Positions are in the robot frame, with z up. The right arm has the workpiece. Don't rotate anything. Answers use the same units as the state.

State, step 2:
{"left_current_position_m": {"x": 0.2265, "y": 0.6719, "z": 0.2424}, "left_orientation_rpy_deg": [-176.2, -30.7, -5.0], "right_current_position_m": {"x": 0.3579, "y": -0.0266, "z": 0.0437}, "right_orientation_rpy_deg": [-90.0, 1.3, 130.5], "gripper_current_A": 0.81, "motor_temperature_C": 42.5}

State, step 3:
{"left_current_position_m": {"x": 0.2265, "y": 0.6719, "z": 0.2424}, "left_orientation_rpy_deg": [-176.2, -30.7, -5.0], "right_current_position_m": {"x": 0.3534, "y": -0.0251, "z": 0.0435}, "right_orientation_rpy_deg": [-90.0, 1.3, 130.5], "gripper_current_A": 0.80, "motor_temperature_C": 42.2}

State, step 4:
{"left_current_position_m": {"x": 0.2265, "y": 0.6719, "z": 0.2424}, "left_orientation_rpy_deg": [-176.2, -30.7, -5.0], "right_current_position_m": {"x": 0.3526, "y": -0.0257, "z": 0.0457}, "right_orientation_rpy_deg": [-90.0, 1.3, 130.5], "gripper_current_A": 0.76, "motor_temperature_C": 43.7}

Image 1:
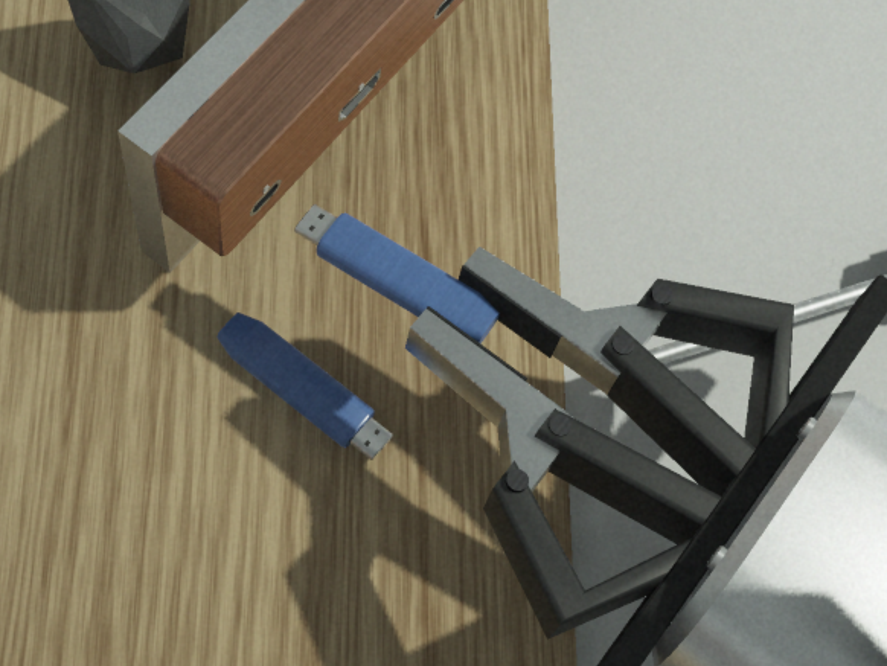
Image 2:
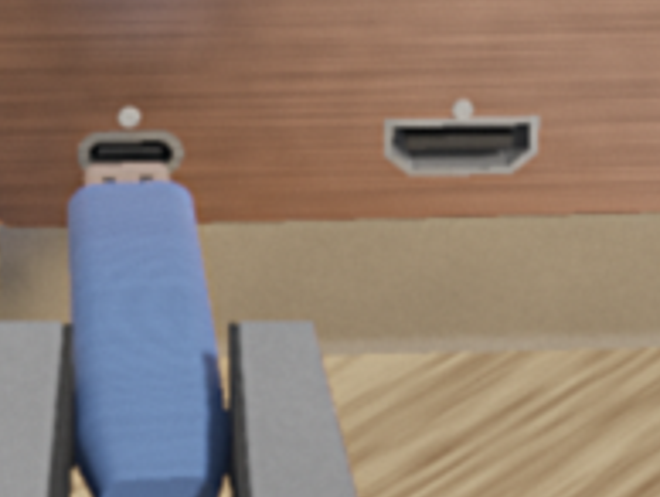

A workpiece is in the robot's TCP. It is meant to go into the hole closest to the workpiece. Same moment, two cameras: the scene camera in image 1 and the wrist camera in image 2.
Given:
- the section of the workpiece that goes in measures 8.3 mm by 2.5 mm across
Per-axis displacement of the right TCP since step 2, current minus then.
{"x": -0.0053, "y": 0.0009, "z": 0.0020}

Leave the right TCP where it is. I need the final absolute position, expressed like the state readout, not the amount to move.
{"x": 0.3526, "y": -0.0257, "z": 0.0457}
